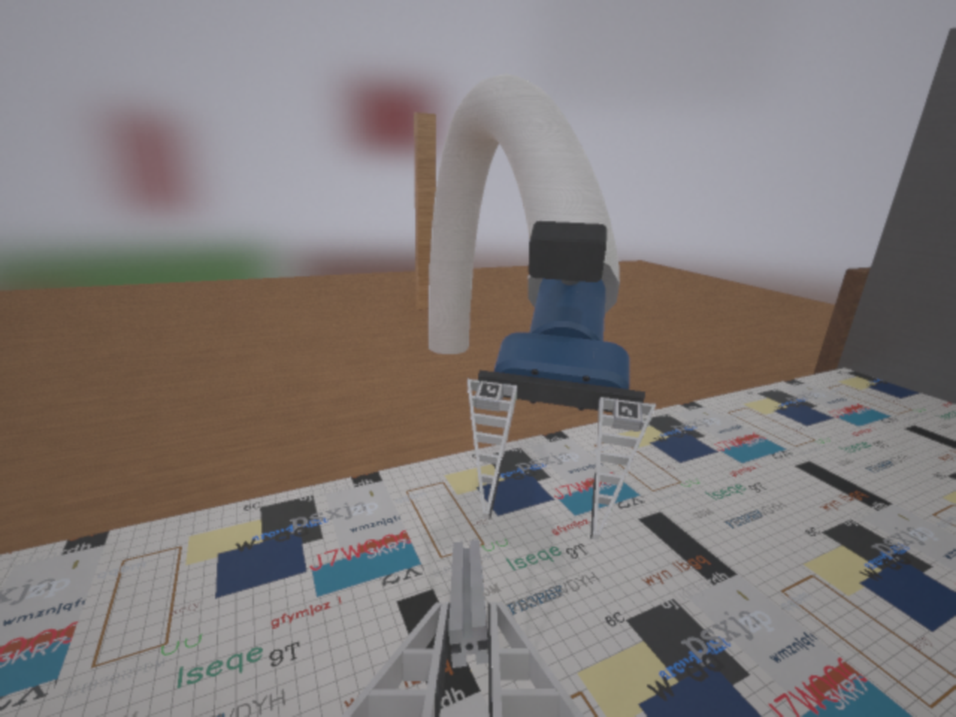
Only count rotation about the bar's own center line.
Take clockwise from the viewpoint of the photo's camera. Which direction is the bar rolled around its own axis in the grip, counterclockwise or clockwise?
counterclockwise

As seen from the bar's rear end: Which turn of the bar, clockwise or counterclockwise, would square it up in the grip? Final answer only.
clockwise
